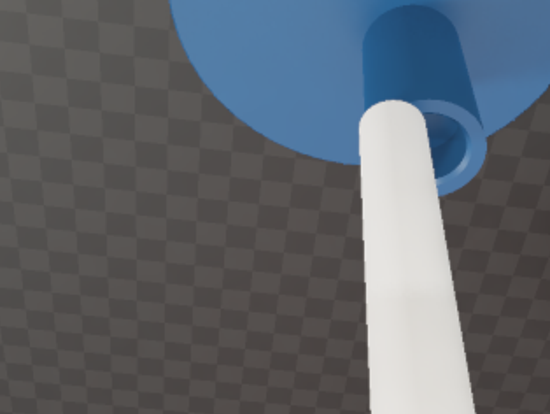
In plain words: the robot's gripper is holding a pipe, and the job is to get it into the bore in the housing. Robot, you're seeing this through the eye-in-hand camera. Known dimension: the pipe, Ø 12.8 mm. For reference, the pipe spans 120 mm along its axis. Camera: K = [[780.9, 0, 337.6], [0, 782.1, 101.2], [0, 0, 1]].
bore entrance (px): [426, 150]
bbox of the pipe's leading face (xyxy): [359, 100, 425, 155]
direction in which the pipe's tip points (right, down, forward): [0.00, -0.53, 0.85]
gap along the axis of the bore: 2 mm
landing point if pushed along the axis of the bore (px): [391, 121]
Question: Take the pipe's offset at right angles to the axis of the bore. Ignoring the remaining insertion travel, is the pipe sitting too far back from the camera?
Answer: No.
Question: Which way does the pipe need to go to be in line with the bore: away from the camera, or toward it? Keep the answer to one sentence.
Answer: It needs to go away from the camera.
